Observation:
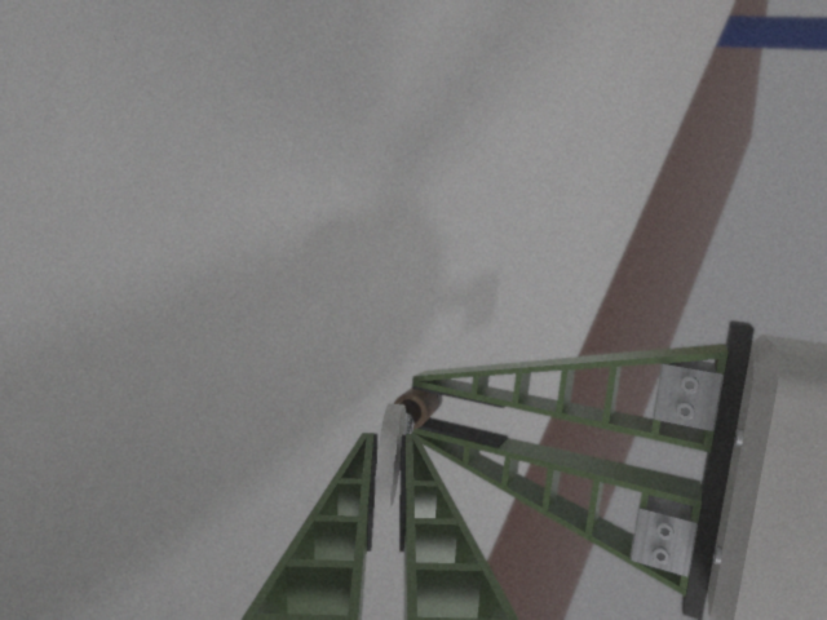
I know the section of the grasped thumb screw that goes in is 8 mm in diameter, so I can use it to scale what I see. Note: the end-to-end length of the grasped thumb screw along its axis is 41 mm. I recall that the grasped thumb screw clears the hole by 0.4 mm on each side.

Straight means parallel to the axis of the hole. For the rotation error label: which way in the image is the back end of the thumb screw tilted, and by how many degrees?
Right, 11°
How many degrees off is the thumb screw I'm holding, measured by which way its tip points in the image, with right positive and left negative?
-11°
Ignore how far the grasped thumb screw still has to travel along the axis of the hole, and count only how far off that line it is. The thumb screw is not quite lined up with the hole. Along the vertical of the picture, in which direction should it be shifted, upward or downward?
Upward
